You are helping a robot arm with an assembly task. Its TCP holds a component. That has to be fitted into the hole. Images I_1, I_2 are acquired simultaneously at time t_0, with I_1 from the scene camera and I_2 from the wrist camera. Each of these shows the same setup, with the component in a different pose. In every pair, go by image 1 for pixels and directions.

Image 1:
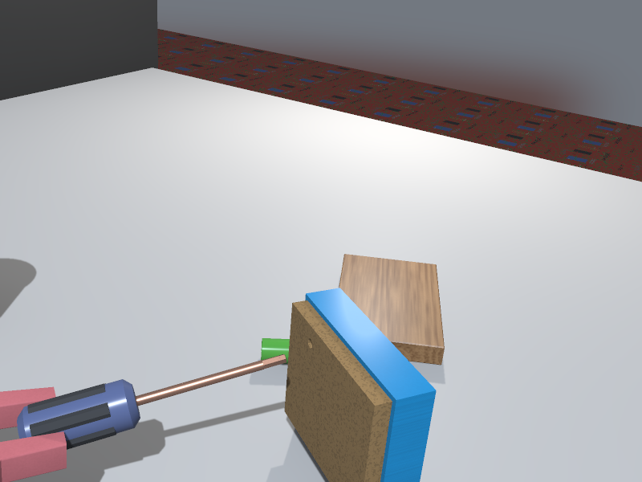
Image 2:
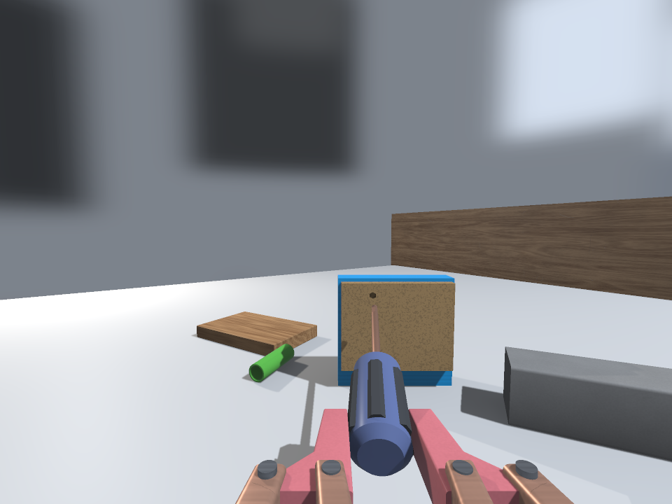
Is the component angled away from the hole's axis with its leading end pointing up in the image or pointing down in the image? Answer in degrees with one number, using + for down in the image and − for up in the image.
-5
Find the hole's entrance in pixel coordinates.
x=310, y=343
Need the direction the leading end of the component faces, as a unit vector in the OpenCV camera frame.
[0.94, -0.24, 0.24]

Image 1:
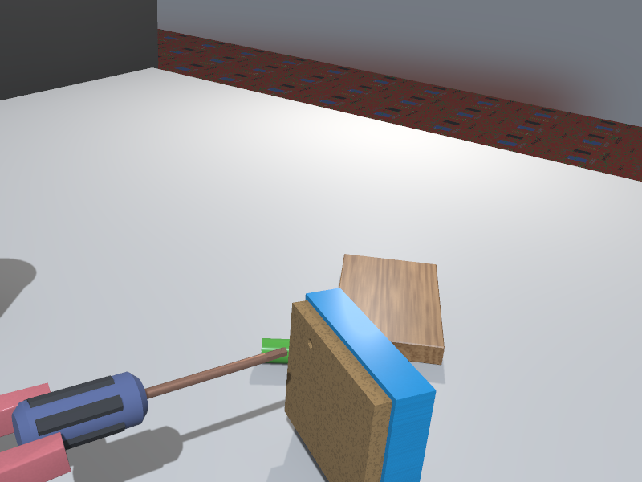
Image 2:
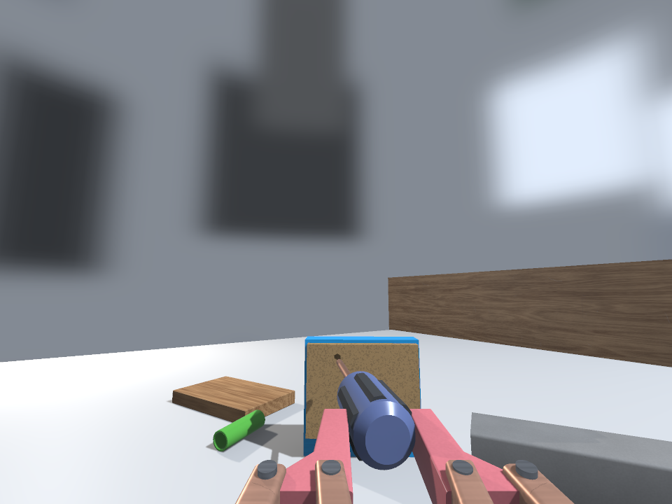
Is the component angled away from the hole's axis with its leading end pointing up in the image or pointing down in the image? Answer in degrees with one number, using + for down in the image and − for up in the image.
-5
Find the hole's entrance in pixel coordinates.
x=310, y=343
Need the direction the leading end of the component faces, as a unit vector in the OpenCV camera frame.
[0.83, -0.18, 0.53]

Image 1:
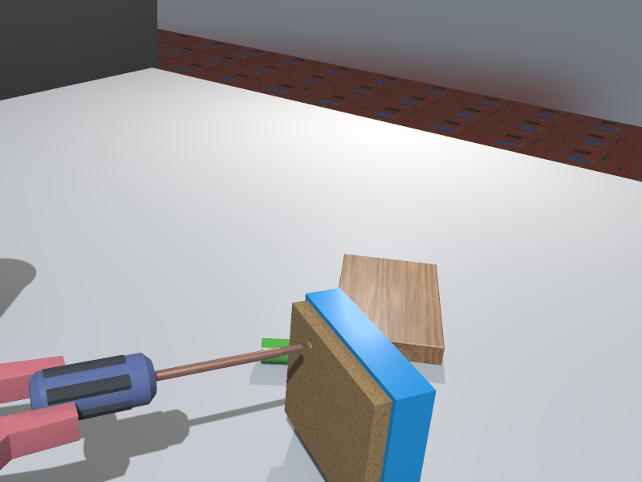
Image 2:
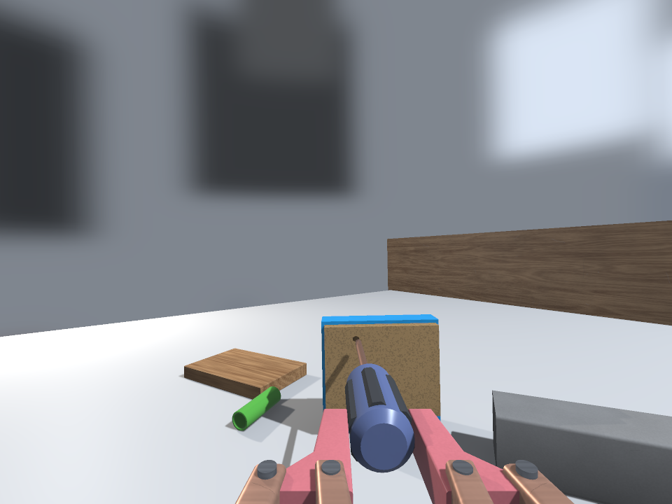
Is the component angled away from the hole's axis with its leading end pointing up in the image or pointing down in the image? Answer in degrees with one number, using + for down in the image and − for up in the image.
0
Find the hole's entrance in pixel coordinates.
x=310, y=343
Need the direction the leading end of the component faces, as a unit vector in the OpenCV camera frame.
[0.90, -0.12, 0.41]
